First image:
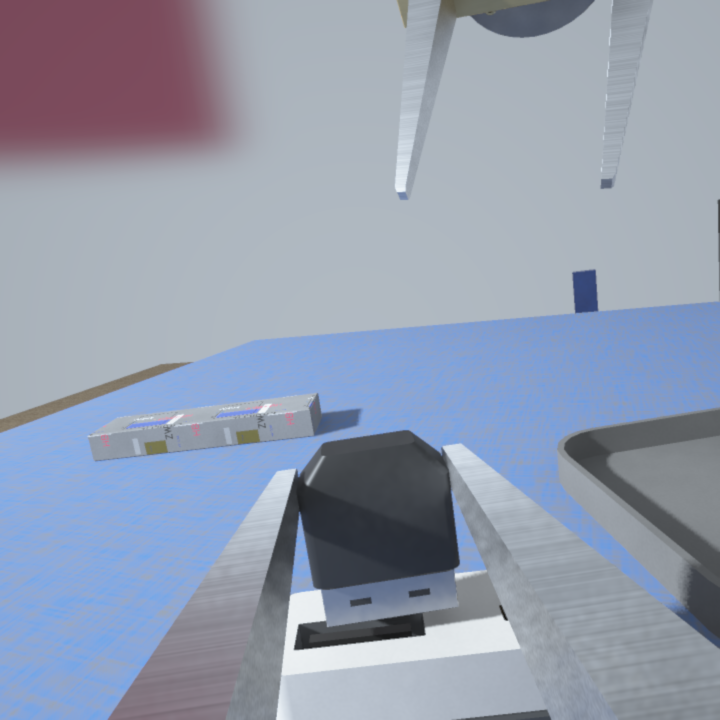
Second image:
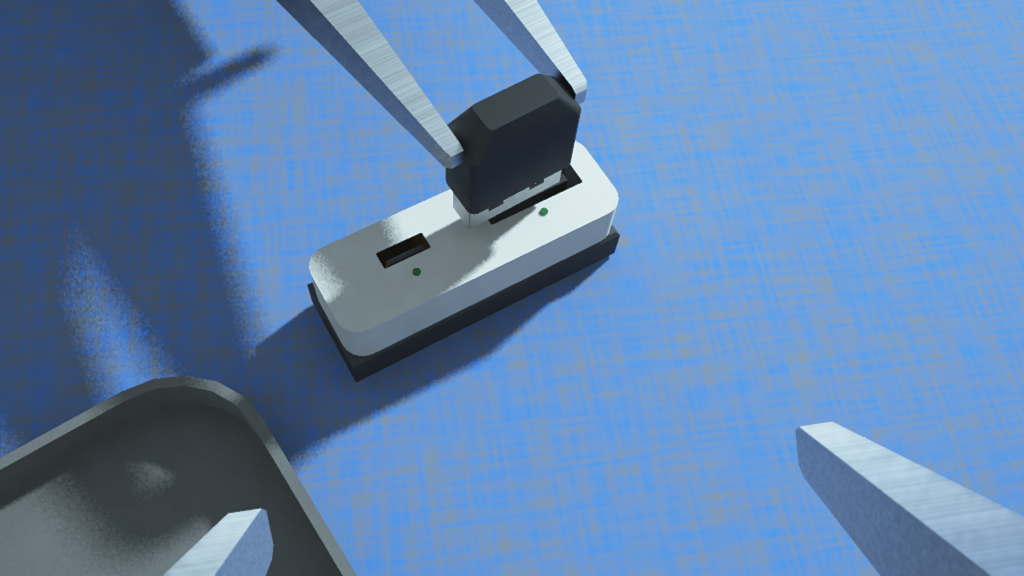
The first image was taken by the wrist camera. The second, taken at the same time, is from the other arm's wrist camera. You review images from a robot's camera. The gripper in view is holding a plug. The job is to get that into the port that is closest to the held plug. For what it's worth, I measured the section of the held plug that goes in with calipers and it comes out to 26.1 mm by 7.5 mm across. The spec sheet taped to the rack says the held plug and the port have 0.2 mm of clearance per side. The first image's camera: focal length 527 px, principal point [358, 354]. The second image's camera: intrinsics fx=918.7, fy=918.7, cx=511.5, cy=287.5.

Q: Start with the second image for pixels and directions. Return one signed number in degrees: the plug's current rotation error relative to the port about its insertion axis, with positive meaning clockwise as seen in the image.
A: -3
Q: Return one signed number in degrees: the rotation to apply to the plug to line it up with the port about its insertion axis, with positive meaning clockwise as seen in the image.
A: 3
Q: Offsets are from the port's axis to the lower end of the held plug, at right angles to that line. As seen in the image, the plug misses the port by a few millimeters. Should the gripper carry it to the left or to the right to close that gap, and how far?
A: To the right, 5.6 mm
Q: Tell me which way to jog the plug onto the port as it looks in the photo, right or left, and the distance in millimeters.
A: Right, 5.6 millimeters
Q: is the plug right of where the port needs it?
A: no
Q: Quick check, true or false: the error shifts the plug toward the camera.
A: True
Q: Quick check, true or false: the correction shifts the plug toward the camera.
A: False
